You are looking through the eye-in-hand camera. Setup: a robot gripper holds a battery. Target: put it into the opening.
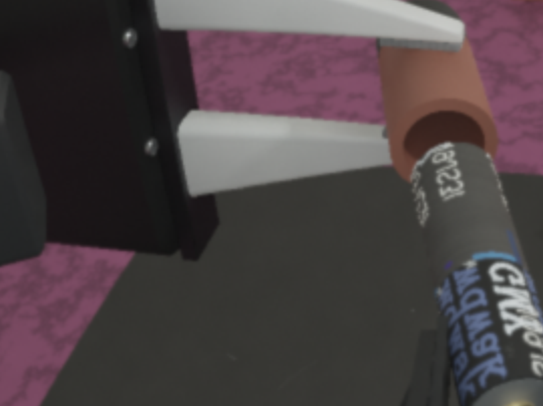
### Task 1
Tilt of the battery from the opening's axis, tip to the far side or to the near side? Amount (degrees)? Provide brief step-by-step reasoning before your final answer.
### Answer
Tip at (452, 175)
50 mm back along its center line: (498, 345)
If it were straight, that would be at (490, 337)
The difference has a component of 10.8 px to the far side
At about 3.93 px/mm, that's 10.8 / 3.93 = 2.7 mm
Its tail end leans asin(2.7 / 50) = 3° that way, so its tip points to the near side
Answer: Near side, 3°

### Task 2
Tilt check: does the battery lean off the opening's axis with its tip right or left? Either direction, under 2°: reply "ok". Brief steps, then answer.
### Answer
Tip at (452, 175)
50 mm back along its center line: (498, 345)
If it were straight, that would be at (490, 337)
The difference has a component of 6.8 px right
At about 5.67 px/mm, that's 6.8 / 5.67 = 1.2 mm
Its tail end leans asin(1.2 / 50) = 1° that way, so its tip points left
Answer: ok

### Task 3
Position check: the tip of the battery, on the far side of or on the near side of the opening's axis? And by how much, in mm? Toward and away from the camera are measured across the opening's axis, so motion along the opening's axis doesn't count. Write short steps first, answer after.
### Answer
Tip at (452, 175), opening at (444, 145)
Gap along the axis ≈ 17.2 mm
Pushed straight in, it lands at (443, 134)
Its miss has a component of 11.3 px to the near side
Scale that way ≈ 3.58 px/mm
Offset = 11.3 / 3.58 = 3.2 mm
Answer: Near side, 3.2 mm
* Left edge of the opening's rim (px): (403, 155)
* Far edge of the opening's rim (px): (451, 178)
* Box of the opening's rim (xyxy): [403, 110, 485, 179]
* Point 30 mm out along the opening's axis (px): (461, 223)
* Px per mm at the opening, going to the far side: 3.6
